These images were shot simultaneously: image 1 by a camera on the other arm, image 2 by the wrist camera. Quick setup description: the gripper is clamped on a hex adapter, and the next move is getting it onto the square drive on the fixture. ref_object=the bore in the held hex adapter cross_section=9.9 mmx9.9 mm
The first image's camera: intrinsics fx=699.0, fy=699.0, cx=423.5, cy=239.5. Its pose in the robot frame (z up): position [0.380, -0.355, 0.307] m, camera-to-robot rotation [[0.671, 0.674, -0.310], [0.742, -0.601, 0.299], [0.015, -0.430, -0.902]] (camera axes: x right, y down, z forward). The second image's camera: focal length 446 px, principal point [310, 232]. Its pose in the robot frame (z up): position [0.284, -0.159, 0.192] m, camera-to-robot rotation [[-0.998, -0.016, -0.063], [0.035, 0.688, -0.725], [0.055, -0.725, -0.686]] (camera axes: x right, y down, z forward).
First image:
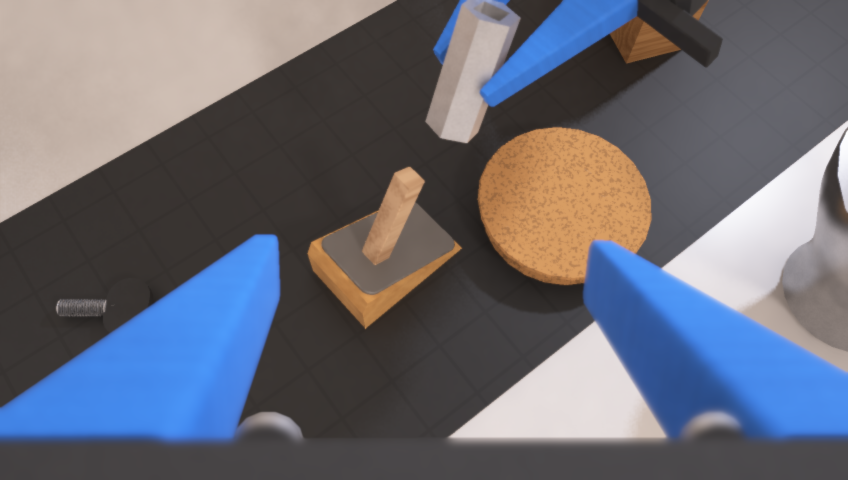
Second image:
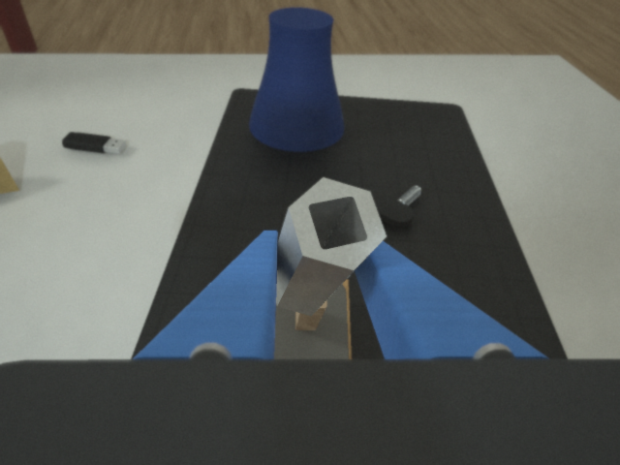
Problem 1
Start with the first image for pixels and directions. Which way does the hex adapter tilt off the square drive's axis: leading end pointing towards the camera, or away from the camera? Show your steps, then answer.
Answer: If it were straight, the hex adapter would be seen about 55° from end-on
It's seen about 59° from end-on
Its back end leans 59 - 55 = 4° away from the camera, so its leading end points towards the camera
So: towards

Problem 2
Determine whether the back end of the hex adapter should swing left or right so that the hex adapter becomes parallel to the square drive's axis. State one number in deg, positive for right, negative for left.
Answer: 5

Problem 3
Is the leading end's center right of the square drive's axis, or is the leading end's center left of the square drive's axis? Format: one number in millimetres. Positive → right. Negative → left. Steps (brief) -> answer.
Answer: Leading end at [451, 127], square drive at [409, 177]
Gap along the axis ≈ 30.1 mm
Pushed straight on, it lands at [425, 183]
Its miss has a component of 17.0 px right
Scale that way ≈ 2.49 px/mm
Offset = 17.0 / 2.49 = 6.8 mm
So: 6.8

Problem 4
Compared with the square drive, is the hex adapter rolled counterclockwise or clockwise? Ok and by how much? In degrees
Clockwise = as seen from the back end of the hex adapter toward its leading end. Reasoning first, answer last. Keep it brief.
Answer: Across its leading end, its midline runs from [431, 116] to [472, 138]
Matched to the square drive, that would run from [434, 114] to [469, 140]
So it's rolled about 16° counterclockwise
So: 16° counterclockwise
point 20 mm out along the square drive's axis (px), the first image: [425, 140]
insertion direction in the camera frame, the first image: [-0.33, 0.64, 0.69]
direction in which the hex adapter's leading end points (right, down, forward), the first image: [-0.25, 0.71, 0.65]
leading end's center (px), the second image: [301, 282]
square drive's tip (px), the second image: [313, 294]
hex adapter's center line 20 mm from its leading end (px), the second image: [313, 262]
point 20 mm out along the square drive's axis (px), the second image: [318, 280]
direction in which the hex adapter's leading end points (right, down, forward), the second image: [-0.17, 0.36, 0.92]
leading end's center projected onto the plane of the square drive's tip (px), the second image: [297, 304]

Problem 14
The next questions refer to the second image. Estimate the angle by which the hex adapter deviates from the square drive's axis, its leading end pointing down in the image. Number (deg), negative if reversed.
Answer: 0

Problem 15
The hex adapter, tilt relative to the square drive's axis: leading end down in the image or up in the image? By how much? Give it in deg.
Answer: 0°

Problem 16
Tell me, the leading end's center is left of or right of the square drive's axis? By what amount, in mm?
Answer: 5.7 mm left

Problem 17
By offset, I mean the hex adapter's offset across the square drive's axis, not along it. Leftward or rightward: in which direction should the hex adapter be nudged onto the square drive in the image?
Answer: Rightward
